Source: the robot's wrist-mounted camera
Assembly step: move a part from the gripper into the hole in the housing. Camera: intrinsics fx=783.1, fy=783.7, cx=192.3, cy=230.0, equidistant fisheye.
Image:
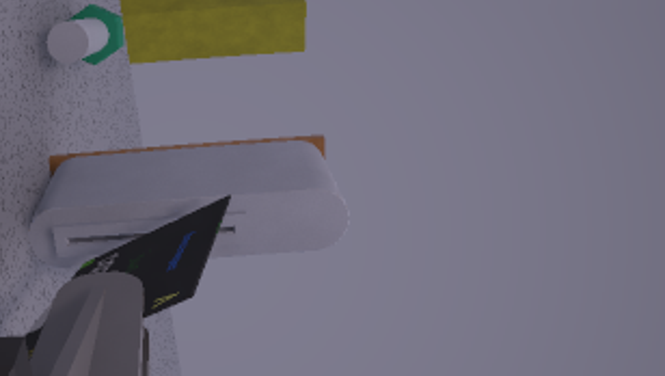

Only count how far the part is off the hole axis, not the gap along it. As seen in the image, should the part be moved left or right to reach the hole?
Left
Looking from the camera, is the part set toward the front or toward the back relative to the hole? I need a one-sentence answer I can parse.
It is set toward the front.
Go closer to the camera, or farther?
Farther.
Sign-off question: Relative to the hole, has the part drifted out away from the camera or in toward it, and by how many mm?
In toward the camera, 5 mm
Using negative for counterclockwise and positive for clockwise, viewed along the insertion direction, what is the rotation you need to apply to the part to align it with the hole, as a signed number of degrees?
+23°
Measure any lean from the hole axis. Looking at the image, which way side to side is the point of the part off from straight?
Right
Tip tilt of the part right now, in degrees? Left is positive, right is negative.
-9°
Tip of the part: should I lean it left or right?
Left.
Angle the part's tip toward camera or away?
toward
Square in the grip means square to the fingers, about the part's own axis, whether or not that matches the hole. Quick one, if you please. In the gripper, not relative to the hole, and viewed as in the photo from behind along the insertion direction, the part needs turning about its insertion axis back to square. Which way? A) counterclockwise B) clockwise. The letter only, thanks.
B
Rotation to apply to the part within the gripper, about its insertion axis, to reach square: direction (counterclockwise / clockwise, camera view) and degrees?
clockwise, 24°
